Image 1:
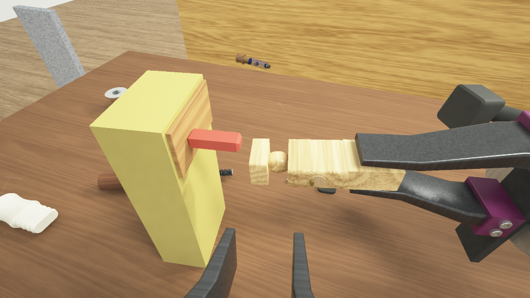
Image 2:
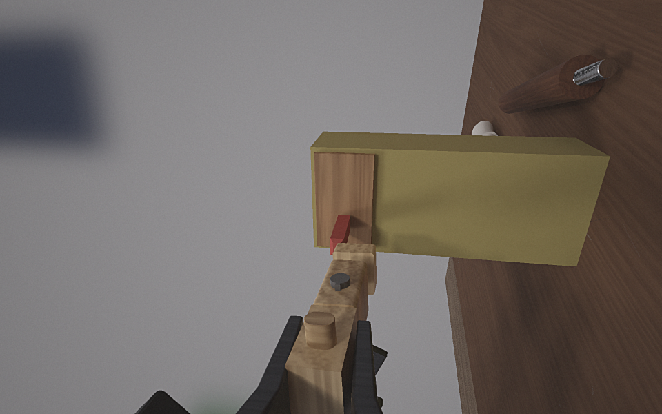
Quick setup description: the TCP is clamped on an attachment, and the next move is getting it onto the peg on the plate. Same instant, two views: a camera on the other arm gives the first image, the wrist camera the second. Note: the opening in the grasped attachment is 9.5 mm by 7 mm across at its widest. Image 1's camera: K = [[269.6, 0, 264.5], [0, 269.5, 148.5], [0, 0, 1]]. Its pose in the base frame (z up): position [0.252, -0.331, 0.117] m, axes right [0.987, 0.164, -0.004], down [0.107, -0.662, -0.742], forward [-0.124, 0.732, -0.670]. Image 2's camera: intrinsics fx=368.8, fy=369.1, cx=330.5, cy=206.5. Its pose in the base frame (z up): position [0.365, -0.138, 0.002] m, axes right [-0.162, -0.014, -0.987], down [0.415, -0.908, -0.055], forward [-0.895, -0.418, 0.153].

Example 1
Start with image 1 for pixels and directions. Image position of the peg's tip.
(240, 142)

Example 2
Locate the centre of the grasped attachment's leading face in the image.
(252, 161)

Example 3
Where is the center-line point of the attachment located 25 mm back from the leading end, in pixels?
(298, 162)

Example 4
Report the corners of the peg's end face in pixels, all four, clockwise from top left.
(241, 136), (242, 141), (239, 148), (239, 143)

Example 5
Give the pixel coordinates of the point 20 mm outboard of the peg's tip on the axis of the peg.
(278, 146)

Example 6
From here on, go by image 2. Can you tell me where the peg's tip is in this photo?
(336, 248)

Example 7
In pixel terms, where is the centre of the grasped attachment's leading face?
(356, 263)

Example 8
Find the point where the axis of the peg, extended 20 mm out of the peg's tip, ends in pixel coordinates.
(329, 273)

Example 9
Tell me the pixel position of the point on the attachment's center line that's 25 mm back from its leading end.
(347, 294)

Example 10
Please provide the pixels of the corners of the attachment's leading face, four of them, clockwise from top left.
(336, 242), (375, 243), (376, 283), (339, 281)

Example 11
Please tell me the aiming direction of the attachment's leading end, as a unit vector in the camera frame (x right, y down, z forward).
[0.20, -0.34, 0.92]

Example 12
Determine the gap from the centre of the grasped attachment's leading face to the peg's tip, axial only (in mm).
6

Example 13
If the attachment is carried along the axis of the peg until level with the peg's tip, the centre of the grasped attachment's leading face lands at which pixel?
(358, 255)

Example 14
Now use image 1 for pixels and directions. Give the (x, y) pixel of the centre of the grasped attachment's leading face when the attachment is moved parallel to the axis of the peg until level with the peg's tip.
(240, 160)

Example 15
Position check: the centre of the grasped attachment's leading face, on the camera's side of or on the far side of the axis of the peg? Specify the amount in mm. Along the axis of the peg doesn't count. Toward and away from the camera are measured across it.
5 mm to the far side

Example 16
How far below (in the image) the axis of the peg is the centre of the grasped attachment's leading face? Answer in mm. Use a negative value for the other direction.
9

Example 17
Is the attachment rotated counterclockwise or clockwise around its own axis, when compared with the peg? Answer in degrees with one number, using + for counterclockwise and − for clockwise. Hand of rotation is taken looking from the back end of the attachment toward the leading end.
3.7

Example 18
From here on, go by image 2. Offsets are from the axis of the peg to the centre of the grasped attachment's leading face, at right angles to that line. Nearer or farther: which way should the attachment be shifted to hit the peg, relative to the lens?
Nearer
